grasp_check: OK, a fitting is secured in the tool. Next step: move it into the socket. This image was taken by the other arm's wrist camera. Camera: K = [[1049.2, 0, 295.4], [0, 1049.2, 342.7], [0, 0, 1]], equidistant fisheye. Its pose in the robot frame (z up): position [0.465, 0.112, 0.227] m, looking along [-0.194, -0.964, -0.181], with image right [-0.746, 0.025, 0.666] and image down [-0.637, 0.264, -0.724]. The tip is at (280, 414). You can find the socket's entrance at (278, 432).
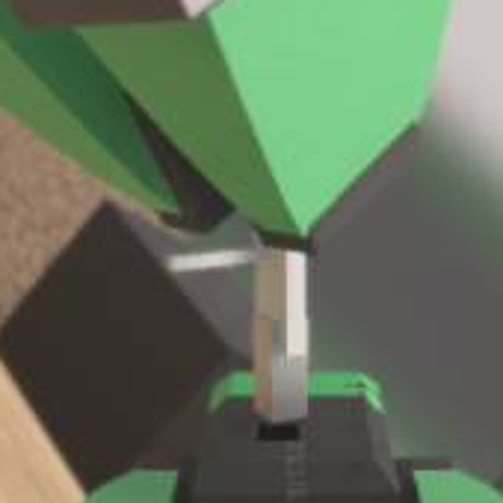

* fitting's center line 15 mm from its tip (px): (280, 261)
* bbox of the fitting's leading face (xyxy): [254, 405, 307, 423]
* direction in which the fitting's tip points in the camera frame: [0.00, 0.96, 0.29]
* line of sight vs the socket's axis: 69 degrees
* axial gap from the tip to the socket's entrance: 1 mm
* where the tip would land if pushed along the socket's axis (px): (280, 424)
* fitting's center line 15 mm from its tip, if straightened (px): (280, 261)

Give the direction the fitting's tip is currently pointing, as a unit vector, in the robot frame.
[-0.67, -0.02, -0.75]

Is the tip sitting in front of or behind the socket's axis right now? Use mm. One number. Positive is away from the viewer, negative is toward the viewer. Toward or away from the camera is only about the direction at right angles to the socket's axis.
2

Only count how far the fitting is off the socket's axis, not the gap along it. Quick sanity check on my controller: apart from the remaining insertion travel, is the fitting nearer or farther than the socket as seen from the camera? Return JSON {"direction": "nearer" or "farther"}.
{"direction": "farther"}

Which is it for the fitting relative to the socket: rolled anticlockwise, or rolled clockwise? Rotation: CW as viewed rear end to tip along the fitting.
anticlockwise

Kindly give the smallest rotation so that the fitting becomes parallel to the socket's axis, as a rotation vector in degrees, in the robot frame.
[0, 0, 0]

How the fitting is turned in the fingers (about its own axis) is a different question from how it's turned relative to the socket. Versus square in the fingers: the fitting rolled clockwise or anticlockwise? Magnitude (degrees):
Unclear from this view: somewhere between 49 degrees clockwise and 14 degrees clockwise. A closer look or another angle would help.

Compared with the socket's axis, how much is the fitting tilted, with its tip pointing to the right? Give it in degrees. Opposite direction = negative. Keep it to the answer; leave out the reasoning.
0
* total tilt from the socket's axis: 0 degrees
